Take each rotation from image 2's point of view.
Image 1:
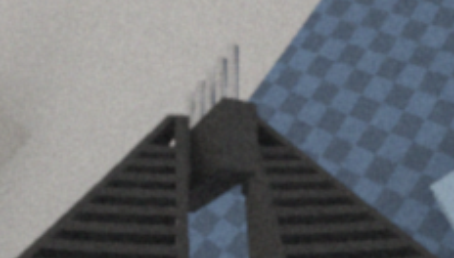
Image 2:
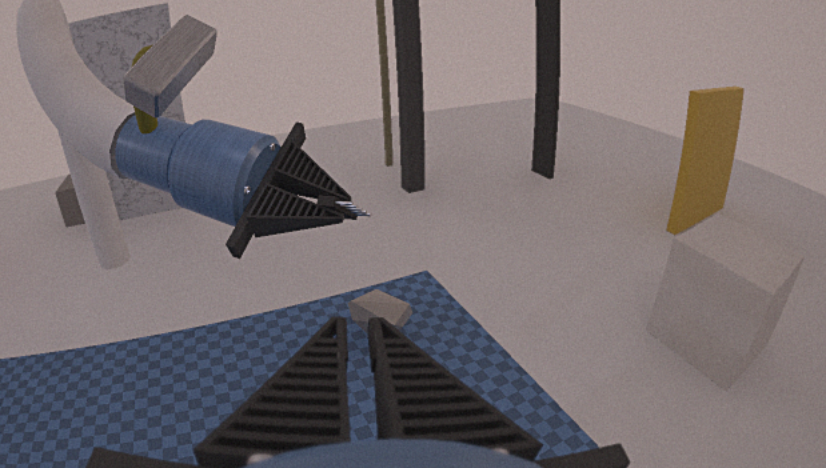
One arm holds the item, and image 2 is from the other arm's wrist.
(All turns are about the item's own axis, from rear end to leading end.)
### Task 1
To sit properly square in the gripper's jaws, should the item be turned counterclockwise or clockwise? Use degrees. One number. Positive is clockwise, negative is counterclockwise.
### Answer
18
